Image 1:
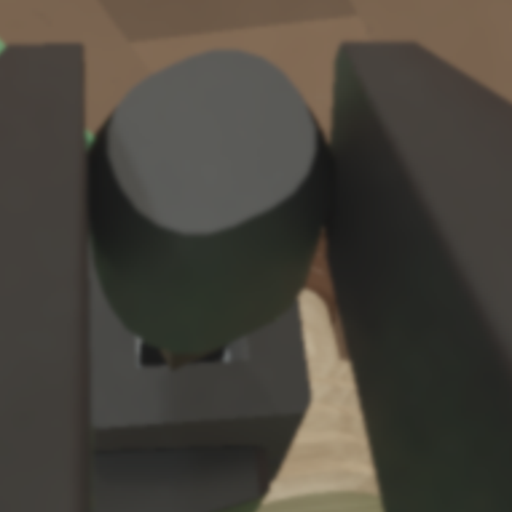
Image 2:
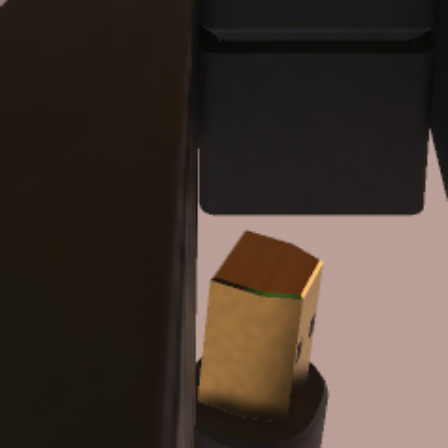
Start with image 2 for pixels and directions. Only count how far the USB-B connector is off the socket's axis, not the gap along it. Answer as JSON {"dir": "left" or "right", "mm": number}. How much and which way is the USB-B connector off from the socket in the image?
{"dir": "left", "mm": 2}

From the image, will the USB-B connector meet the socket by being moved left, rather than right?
No

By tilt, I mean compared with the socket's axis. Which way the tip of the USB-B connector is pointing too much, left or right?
It points too much to the right.

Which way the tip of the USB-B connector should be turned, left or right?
It should be turned to the left.

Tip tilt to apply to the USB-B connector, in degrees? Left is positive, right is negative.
+5°

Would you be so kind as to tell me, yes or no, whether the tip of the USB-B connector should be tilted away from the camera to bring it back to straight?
No

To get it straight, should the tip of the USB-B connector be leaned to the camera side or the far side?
Lean it 4° to the camera side.
